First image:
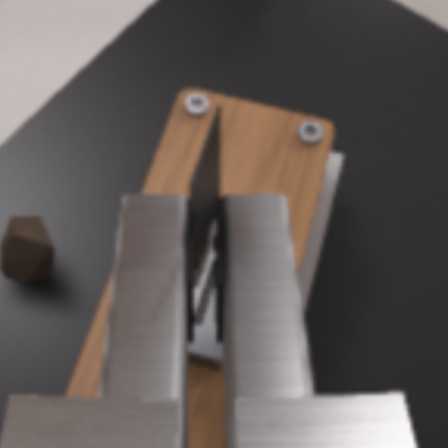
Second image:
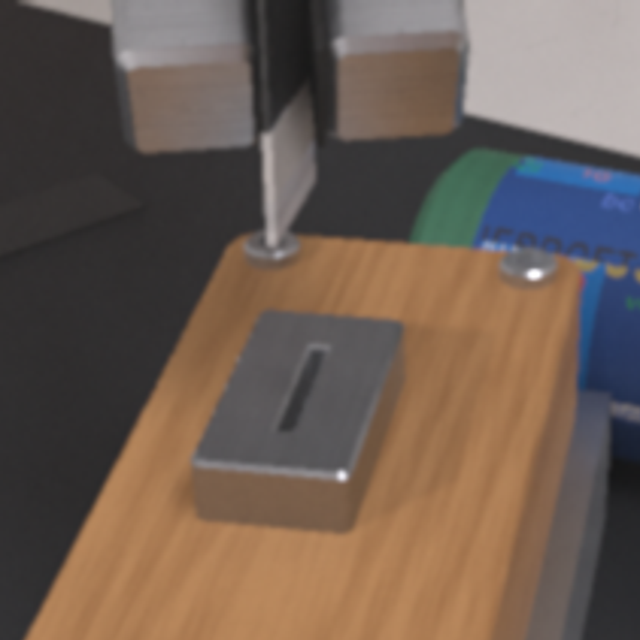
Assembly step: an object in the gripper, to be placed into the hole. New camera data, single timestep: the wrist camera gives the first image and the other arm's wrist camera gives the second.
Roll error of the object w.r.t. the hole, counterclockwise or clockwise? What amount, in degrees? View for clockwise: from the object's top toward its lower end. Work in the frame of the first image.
clockwise, 1°

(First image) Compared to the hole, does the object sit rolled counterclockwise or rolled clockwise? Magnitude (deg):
clockwise, 1°

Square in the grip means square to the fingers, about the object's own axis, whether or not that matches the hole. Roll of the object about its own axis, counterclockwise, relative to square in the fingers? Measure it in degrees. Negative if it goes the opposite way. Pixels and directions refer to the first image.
-18

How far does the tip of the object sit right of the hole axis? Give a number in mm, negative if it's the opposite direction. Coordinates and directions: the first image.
0.1

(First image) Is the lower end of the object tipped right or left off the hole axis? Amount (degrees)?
right, 1°

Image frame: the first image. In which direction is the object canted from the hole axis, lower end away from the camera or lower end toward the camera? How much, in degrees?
away, 3°

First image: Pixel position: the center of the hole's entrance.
(207, 291)

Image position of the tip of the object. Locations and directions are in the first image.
(208, 254)

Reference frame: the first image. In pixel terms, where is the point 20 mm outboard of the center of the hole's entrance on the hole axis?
(207, 250)

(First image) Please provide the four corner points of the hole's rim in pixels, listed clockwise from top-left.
(213, 259), (220, 261), (200, 324), (193, 322)

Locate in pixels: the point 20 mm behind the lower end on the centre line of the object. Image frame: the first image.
(206, 210)

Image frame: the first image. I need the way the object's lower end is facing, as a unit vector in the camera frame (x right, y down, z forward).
[0.02, 0.56, 0.83]

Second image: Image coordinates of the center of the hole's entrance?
(302, 386)

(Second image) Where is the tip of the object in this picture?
(292, 212)

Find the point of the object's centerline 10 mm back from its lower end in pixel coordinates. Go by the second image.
(287, 102)

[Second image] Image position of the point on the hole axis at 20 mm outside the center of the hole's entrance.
(291, 189)

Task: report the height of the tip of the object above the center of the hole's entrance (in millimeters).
17.9 mm

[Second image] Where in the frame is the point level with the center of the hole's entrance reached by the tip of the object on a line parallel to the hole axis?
(301, 387)

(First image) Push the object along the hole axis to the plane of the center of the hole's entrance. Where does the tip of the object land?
(207, 291)
